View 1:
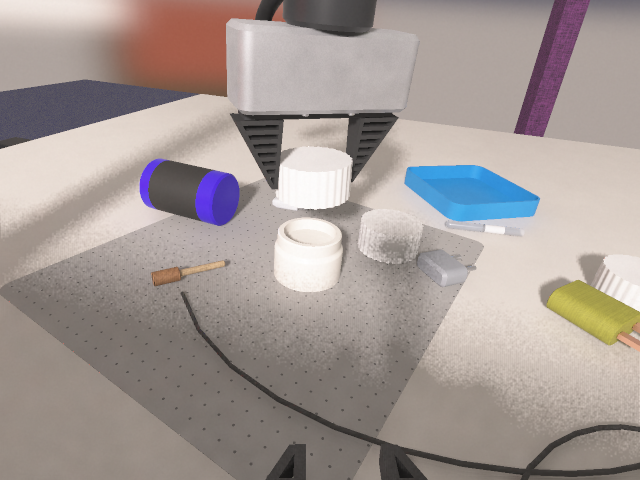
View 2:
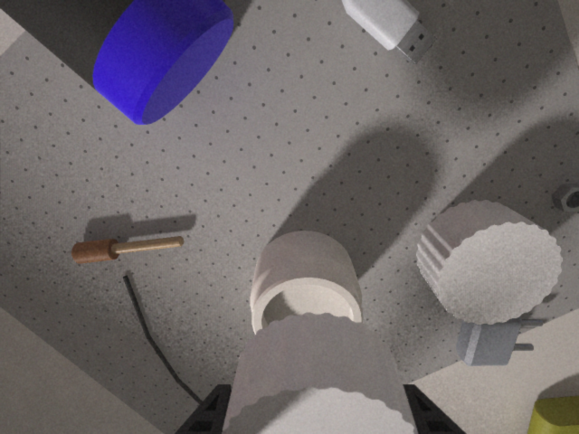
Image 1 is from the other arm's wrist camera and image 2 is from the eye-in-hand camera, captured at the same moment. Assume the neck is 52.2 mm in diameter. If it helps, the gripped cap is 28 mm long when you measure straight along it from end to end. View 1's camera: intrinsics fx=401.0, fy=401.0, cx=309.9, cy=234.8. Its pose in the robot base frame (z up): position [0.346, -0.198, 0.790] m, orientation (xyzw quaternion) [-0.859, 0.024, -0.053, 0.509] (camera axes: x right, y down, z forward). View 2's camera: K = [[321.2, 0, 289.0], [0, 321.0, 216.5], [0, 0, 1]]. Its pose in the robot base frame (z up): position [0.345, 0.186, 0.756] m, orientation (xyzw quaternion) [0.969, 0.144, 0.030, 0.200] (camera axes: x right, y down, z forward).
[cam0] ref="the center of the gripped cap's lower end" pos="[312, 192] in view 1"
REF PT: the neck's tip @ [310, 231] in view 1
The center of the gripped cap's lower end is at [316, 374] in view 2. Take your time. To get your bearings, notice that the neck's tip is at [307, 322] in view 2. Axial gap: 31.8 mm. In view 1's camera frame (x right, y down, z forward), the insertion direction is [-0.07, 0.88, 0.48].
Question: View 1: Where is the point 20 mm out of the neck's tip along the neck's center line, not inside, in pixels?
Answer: [311, 208]
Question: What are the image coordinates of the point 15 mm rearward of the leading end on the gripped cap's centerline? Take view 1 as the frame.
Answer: [313, 174]
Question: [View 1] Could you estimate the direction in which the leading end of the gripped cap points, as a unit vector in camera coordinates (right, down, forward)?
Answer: [-0.03, 0.87, 0.50]
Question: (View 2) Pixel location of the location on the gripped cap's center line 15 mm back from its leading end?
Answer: [317, 413]
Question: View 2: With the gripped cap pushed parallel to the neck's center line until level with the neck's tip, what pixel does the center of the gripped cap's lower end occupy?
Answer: [310, 316]
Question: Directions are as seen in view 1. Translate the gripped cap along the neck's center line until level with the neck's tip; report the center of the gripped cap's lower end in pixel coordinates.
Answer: [310, 228]
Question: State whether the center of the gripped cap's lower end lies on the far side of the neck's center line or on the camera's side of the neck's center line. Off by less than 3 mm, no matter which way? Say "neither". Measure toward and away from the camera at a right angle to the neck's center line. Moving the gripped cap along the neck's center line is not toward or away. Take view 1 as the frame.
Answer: far side
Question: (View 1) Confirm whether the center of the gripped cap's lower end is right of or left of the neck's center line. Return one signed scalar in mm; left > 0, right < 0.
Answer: 0
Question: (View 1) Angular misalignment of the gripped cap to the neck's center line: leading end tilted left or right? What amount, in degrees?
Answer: 2.3 deg right
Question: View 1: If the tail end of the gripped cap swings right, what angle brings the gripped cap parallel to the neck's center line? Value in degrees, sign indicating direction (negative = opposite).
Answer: 2.3
